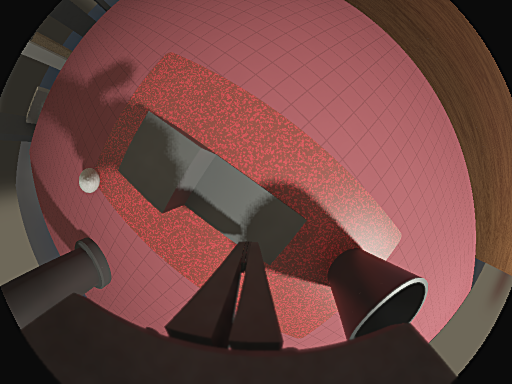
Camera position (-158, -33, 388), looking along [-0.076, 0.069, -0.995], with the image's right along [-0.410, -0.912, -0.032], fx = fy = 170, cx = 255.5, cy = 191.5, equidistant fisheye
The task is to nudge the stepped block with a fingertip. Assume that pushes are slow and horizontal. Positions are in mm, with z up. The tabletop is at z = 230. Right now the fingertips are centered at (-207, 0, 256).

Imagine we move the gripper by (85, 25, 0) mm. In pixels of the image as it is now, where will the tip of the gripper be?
(180, 165)

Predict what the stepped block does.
It slides along with almost no turn.

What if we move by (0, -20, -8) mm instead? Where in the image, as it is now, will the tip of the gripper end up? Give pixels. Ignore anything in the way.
(269, 233)

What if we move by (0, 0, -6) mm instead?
(249, 243)
